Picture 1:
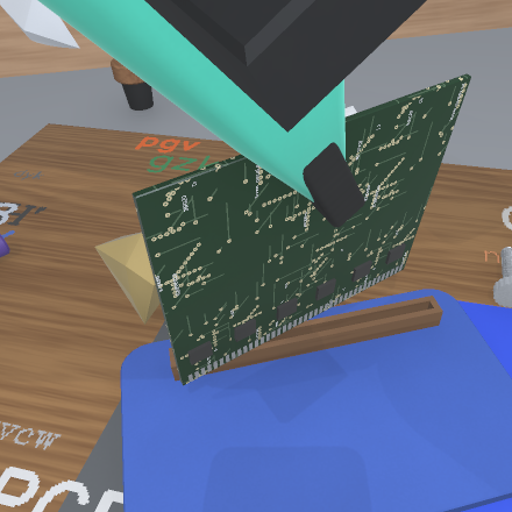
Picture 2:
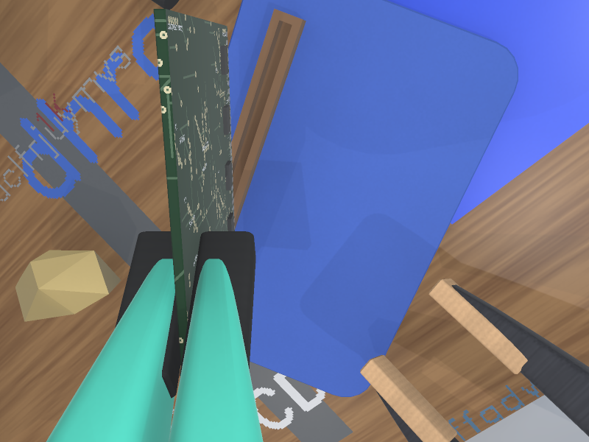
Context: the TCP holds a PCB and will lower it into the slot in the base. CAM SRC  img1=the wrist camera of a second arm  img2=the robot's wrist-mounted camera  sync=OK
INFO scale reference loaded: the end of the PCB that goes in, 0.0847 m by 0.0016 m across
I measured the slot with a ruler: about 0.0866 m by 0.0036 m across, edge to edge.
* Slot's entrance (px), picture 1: [309, 329]
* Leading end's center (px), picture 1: [302, 320]
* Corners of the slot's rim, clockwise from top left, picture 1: [176, 351], [429, 301], [433, 308], [178, 360]
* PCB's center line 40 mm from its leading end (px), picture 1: [314, 228]
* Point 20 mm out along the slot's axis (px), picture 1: [310, 284]
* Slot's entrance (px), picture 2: [236, 173]
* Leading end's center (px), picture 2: [230, 186]
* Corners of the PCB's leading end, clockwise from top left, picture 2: [221, 34], [227, 34], [238, 315], [232, 315]
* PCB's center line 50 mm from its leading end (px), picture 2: [200, 252]
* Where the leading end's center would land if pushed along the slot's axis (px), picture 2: [235, 182]
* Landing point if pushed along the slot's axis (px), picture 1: [302, 332]
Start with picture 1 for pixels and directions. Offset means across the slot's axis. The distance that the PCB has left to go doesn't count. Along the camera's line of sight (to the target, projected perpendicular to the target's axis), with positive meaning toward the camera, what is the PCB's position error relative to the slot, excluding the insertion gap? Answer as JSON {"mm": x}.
{"mm": 1.4}
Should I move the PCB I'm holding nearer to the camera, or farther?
I should move it farther.
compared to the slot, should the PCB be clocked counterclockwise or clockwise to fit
clockwise
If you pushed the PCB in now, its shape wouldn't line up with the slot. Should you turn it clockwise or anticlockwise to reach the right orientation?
Turn it clockwise.
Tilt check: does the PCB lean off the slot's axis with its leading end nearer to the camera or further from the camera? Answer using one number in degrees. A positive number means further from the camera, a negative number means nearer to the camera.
+7.3
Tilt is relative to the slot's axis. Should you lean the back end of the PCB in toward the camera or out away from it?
away
